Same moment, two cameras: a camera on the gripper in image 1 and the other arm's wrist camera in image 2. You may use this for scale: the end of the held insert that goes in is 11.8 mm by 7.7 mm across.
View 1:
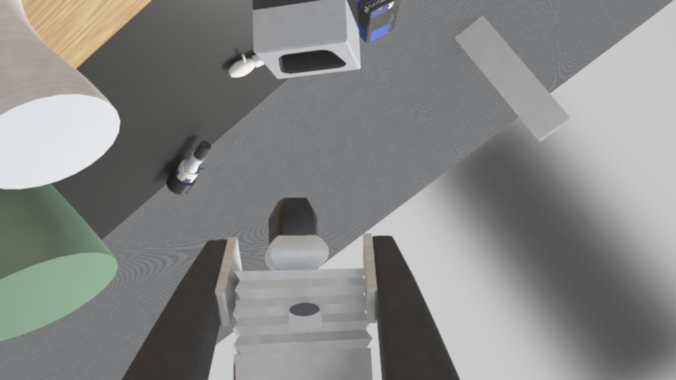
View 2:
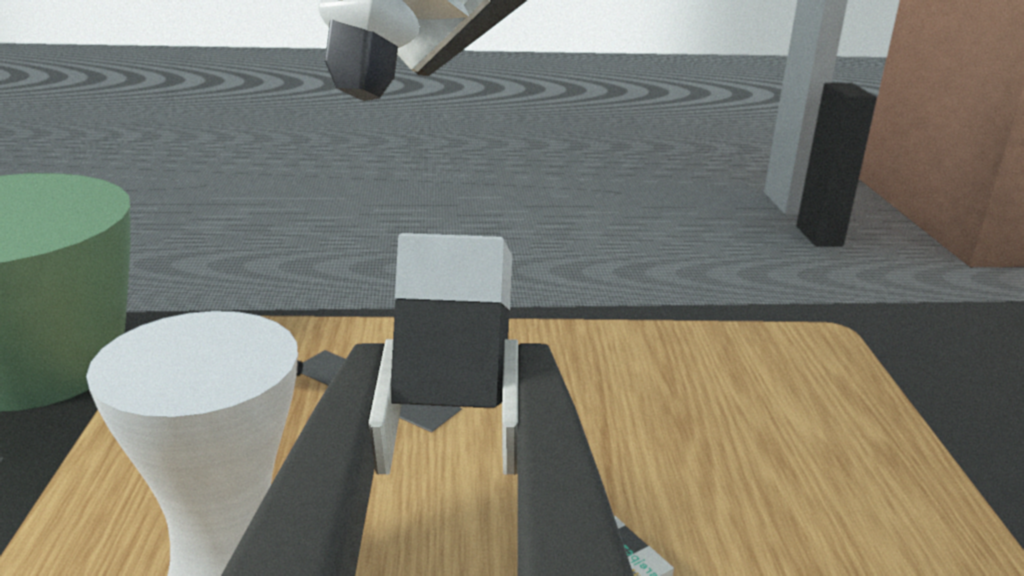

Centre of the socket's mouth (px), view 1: [309, 61]
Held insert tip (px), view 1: [294, 200]
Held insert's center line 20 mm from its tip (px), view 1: [296, 285]
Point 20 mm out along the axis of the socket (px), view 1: [312, 155]
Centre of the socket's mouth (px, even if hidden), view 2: [459, 243]
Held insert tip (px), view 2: [360, 94]
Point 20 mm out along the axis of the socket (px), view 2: [465, 113]
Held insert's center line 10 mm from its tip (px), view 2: [367, 35]
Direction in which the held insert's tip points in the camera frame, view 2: [-0.11, 0.99, -0.04]
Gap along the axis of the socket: 25 mm
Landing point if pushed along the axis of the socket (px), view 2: [351, 247]
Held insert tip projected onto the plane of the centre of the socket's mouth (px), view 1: [291, 96]

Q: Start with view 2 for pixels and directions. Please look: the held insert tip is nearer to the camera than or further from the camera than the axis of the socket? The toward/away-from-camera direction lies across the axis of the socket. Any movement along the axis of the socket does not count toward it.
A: Further

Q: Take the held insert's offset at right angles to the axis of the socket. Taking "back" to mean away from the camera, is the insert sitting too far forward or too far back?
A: too far back

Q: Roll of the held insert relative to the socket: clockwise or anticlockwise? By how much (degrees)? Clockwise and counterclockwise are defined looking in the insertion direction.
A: Clockwise, 24°

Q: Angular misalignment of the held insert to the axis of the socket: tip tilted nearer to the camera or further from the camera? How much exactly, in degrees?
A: Further, 2°

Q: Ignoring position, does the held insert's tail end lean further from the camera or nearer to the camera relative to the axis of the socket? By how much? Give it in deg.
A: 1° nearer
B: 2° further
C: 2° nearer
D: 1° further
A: C

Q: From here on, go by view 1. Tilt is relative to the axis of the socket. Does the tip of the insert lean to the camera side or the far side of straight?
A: It leans to the far side, by 4°.
